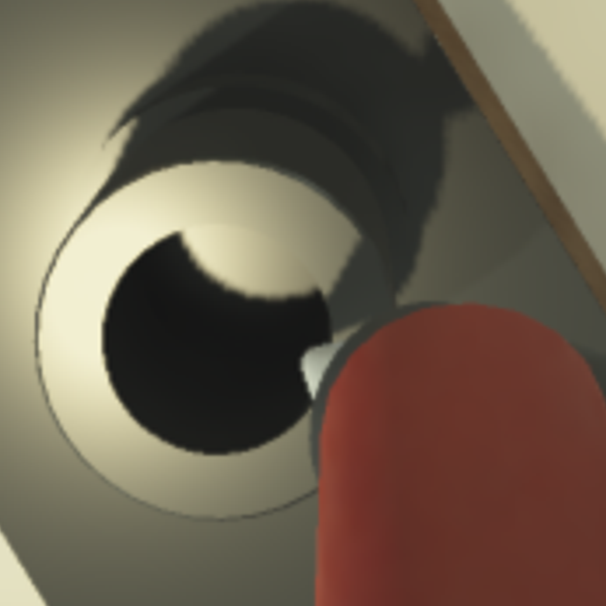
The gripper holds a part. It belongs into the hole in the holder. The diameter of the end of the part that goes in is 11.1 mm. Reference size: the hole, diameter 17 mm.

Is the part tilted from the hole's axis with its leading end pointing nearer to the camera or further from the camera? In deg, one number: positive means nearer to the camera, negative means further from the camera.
-10.3

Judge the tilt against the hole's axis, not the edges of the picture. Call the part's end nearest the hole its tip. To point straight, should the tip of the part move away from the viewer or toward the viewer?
toward

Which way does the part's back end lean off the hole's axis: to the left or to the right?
Right

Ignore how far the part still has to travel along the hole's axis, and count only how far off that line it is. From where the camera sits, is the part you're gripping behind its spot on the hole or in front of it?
In front

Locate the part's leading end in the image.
(317, 363)

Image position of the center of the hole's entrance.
(216, 339)

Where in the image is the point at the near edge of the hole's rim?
(233, 225)

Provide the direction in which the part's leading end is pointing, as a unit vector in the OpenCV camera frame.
[-0.25, 0.13, 0.96]

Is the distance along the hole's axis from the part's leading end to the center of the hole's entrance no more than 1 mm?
No

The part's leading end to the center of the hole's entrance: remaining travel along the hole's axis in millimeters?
5.9 mm

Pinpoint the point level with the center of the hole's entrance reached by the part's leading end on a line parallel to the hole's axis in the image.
(318, 340)
